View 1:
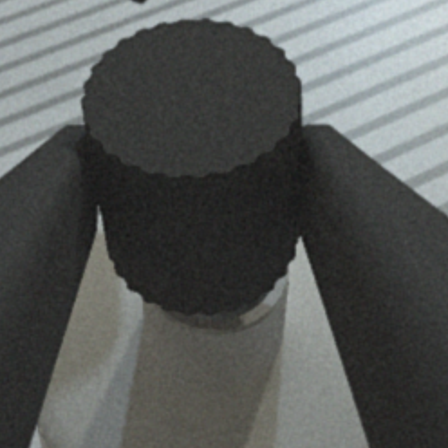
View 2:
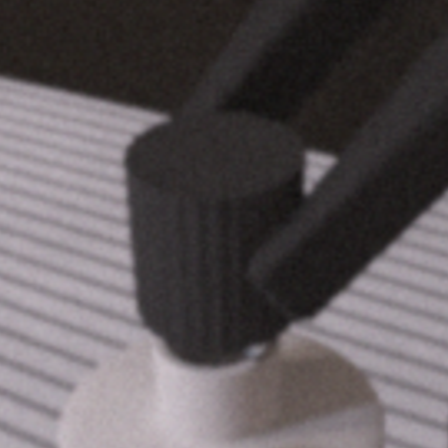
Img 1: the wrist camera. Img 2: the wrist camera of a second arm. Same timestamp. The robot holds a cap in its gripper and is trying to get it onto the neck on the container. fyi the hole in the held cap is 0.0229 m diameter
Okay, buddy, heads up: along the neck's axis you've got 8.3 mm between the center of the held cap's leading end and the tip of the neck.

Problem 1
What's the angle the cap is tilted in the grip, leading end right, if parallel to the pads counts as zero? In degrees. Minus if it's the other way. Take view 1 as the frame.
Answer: 3
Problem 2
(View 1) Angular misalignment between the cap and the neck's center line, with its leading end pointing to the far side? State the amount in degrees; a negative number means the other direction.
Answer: 0
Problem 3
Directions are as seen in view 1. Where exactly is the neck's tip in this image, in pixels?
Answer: (214, 265)
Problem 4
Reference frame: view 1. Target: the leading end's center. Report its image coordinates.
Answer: (202, 230)
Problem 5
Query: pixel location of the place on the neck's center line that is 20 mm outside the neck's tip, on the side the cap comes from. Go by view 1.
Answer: (215, 177)
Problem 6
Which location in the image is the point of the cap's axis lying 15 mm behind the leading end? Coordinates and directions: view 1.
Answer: (196, 160)
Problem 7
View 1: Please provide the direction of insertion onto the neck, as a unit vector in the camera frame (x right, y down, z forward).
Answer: [0.02, 0.76, 0.64]
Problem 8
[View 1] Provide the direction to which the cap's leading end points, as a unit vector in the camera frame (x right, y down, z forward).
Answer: [0.06, 0.77, 0.64]
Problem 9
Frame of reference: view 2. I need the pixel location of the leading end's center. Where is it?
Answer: (219, 300)
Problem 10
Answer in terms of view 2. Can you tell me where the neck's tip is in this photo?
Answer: (215, 335)
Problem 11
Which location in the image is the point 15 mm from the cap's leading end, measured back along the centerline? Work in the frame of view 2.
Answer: (216, 224)
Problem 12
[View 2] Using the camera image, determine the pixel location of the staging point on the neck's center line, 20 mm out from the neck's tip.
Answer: (209, 235)
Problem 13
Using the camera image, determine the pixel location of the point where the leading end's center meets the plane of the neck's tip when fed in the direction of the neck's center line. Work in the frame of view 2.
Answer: (221, 340)
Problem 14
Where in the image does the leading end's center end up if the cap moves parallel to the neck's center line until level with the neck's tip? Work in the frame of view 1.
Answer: (202, 265)
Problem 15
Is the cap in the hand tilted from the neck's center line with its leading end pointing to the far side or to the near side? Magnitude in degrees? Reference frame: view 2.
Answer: 2° to the far side
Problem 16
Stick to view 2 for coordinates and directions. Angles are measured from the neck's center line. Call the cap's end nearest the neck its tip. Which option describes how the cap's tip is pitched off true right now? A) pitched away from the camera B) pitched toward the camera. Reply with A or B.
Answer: A
